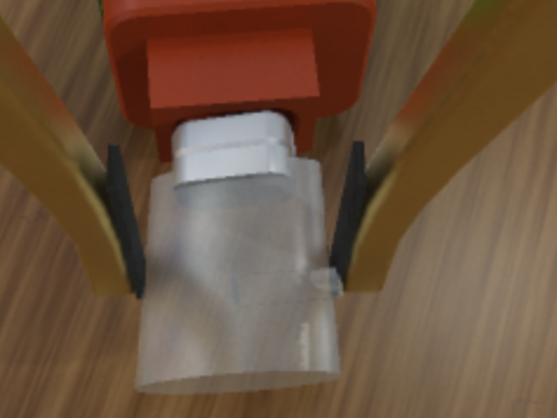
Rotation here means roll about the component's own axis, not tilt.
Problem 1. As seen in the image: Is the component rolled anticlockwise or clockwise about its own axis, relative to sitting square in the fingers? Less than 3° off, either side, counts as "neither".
anticlockwise

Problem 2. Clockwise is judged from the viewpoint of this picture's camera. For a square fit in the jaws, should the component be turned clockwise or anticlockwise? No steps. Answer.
clockwise

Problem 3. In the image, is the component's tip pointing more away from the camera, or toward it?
away

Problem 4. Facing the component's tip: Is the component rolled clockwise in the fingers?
yes
